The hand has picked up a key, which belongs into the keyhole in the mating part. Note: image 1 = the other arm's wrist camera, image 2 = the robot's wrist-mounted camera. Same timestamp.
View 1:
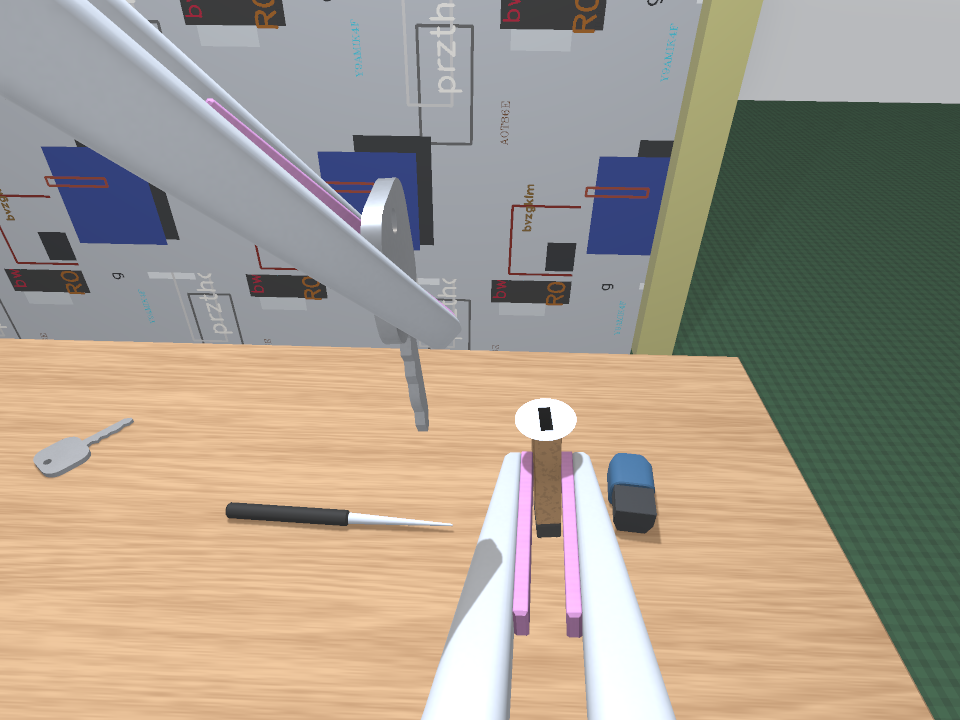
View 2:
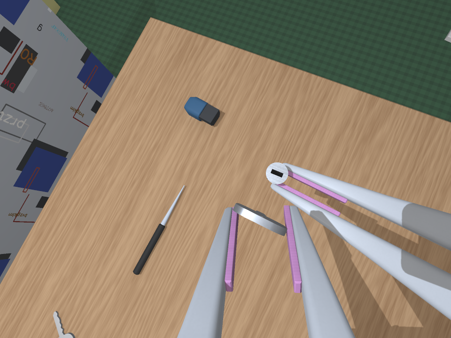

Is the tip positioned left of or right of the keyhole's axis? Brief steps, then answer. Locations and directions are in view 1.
Tip at (423, 428), keyhole at (545, 418)
Gap along the axis ≈ 0.1 mm
Pushed straight in, it lands at (423, 428)
Its miss has a component of 122.1 px left
Scale that way ≈ 5.03 px/mm
Offset = 122.1 / 5.03 = 24.3 mm
Final answer: left
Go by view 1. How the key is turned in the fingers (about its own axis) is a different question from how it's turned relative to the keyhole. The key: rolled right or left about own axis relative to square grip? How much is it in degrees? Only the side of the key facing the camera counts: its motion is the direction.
28 degrees left
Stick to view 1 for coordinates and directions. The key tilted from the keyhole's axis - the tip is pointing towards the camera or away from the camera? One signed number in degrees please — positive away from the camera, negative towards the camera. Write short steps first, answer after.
Tip at (423, 428)
30 mm back along its center line: (399, 301)
If it were straight, that would be at (399, 301)
The difference has a component of 0.0 px towards the camera
At about 3.16 px/mm, that's 0.0 / 3.16 = 0.0 mm
Its rear end leans asin(0.0 / 30) = 0° that way
Final answer: 0
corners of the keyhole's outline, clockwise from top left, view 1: (537, 407), (550, 407), (553, 430), (540, 431)
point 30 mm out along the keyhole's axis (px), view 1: (543, 289)
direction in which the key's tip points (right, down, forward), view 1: [0.09, 0.78, 0.62]
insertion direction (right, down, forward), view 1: [0.09, 0.78, 0.62]
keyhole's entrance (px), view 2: (277, 173)
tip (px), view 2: (260, 214)
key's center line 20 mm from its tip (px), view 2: (260, 216)
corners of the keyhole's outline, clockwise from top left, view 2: (272, 168), (283, 173), (281, 177), (270, 173)
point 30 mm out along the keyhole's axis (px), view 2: (279, 167)
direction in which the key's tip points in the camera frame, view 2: [0.15, 0.10, 0.98]
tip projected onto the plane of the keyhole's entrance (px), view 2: (260, 214)
